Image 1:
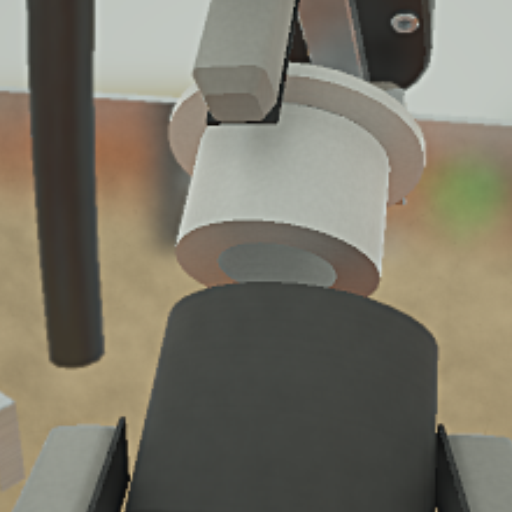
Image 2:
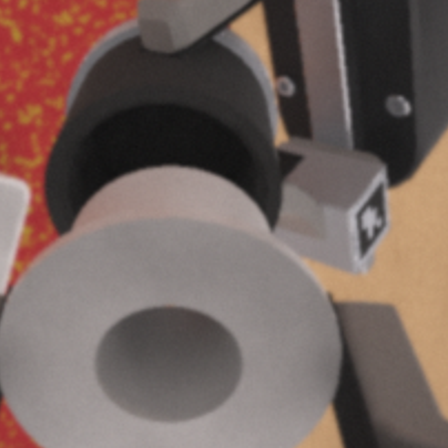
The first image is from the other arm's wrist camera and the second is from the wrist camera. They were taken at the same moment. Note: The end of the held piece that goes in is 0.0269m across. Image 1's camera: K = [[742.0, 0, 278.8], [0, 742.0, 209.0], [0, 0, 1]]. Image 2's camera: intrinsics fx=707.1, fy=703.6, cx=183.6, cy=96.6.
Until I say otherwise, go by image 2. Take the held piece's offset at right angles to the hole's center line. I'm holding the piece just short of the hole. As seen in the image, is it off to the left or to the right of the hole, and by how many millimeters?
To the right, 2.0 mm
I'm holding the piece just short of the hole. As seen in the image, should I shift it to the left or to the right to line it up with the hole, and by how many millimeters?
To the left, 2.0 mm
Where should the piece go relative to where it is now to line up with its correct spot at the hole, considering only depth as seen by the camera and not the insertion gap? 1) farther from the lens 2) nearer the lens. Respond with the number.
2
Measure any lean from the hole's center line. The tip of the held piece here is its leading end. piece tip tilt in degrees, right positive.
-2
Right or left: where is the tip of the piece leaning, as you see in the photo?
left
